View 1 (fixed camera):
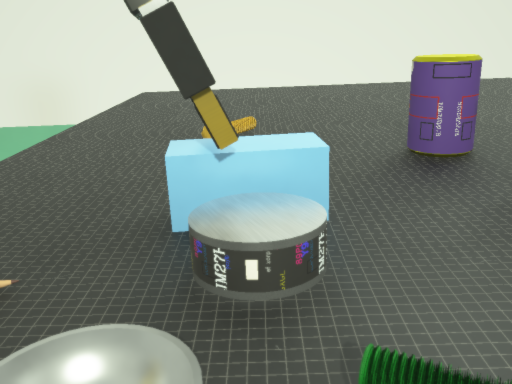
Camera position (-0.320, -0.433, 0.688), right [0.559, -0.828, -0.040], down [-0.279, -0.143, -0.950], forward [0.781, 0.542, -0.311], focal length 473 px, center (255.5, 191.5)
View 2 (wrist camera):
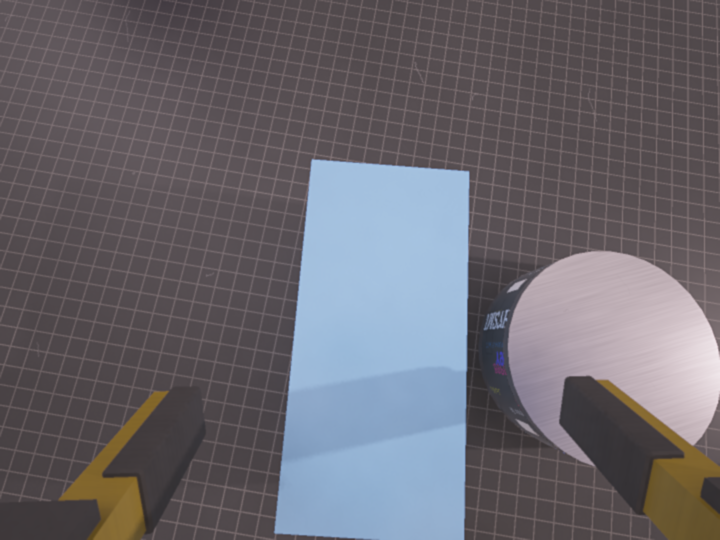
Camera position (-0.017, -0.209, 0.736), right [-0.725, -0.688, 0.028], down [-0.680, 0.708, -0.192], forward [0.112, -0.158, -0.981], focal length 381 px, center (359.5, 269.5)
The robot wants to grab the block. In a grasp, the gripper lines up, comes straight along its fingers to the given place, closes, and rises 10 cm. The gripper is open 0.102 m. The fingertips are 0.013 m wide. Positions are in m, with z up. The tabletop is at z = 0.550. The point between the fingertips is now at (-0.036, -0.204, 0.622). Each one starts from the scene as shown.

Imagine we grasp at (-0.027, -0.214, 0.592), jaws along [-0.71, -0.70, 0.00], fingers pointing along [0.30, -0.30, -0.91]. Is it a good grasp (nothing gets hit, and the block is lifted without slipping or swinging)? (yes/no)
yes

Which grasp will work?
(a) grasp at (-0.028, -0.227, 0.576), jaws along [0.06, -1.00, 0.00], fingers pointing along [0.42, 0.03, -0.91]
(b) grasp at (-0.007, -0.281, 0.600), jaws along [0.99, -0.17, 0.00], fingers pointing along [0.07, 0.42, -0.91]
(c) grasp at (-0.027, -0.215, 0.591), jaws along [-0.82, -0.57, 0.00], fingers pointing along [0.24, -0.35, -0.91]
(c)

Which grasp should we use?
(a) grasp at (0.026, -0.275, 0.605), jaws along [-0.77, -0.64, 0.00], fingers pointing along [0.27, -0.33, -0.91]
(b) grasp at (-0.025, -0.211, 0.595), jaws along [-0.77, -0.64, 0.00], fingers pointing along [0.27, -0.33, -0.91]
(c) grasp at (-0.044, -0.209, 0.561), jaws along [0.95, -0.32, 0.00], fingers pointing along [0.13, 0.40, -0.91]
(b)
